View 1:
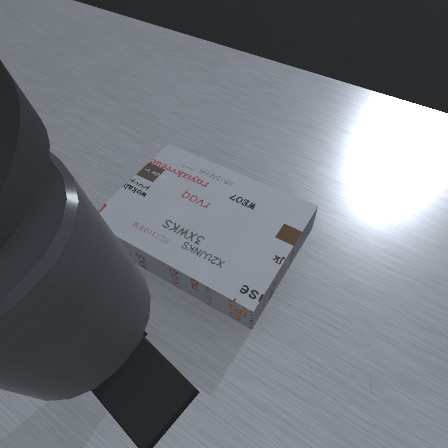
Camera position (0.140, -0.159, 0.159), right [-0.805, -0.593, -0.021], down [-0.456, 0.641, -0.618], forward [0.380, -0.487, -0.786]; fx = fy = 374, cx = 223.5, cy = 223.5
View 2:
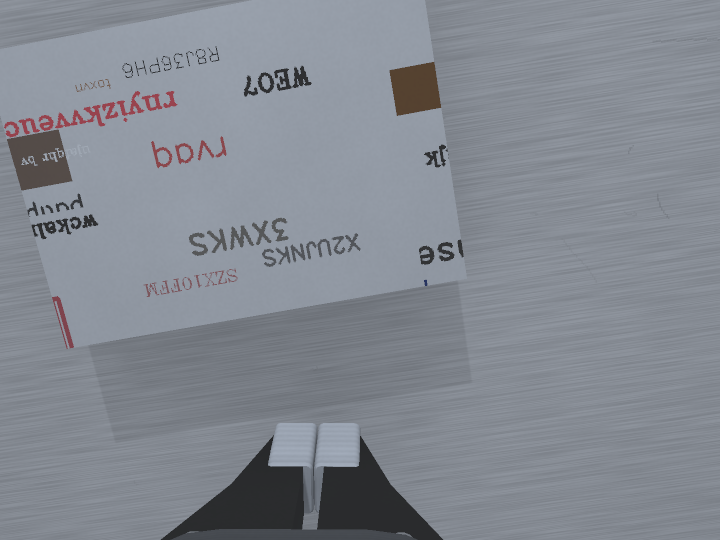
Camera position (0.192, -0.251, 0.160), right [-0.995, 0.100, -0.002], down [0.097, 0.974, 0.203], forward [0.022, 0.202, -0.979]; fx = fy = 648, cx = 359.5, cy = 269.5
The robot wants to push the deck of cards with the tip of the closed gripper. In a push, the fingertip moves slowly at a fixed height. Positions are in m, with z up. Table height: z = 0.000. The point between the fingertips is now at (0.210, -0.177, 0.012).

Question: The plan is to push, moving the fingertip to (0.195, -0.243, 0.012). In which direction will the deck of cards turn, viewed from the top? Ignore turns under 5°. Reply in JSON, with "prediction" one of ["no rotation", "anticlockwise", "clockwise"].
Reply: {"prediction": "anticlockwise"}
